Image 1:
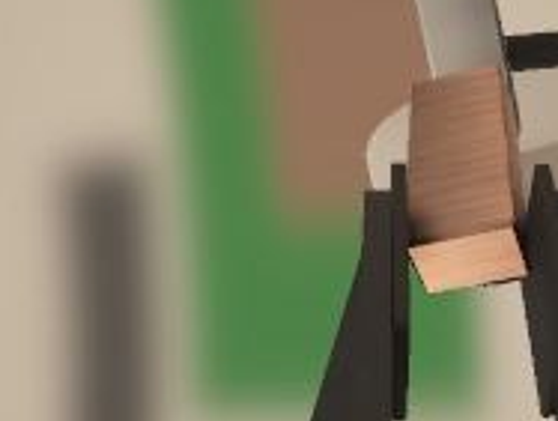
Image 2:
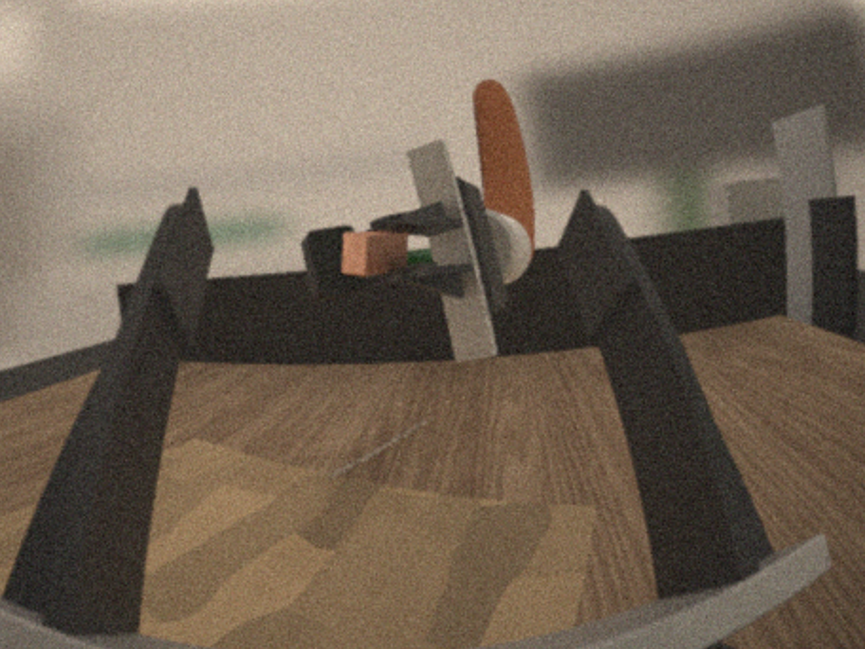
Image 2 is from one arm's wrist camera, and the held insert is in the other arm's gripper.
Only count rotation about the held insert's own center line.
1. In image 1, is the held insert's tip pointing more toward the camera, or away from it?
Away
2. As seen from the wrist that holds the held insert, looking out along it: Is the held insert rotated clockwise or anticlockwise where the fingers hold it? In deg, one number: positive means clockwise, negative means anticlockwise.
-20
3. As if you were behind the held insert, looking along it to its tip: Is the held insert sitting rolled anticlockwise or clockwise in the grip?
Anticlockwise
